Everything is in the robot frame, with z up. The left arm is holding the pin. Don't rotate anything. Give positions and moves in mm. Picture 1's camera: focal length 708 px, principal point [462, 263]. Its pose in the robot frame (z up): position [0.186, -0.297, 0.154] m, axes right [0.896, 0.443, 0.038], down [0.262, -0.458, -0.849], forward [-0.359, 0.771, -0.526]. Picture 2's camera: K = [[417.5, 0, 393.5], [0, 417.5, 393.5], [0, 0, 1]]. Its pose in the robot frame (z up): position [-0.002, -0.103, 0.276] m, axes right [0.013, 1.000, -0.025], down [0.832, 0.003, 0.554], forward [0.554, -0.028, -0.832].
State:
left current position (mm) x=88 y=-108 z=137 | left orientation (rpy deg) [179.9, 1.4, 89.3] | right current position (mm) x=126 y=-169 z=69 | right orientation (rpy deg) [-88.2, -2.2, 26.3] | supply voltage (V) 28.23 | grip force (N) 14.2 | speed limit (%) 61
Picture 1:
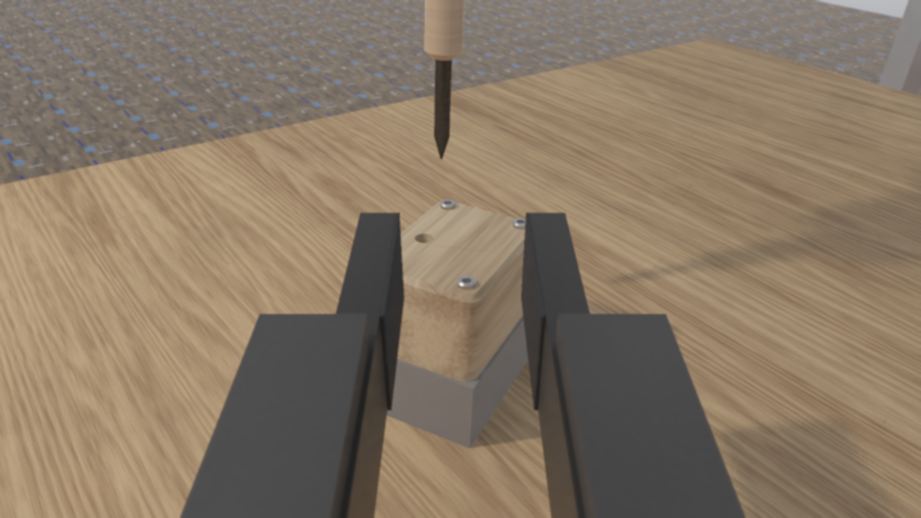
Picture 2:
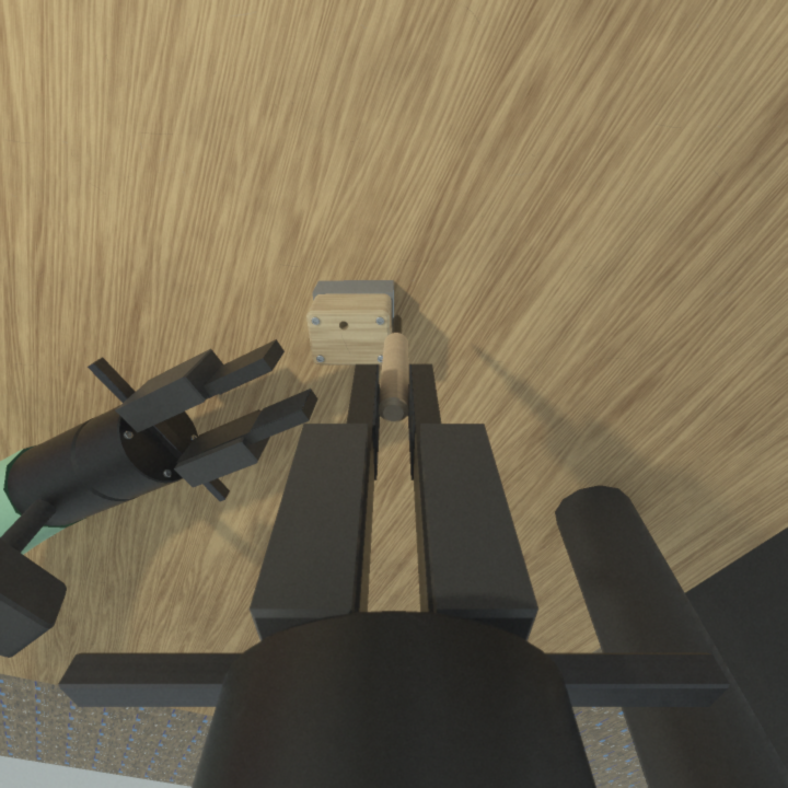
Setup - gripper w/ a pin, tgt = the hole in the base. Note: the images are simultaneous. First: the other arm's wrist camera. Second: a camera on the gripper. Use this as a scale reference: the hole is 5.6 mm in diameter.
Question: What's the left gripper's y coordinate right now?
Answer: -108
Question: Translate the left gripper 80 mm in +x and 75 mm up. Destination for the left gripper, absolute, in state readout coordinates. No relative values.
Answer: x=168 y=-108 z=212
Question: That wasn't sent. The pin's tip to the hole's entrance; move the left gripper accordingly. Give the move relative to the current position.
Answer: x=11 y=-32 z=-11
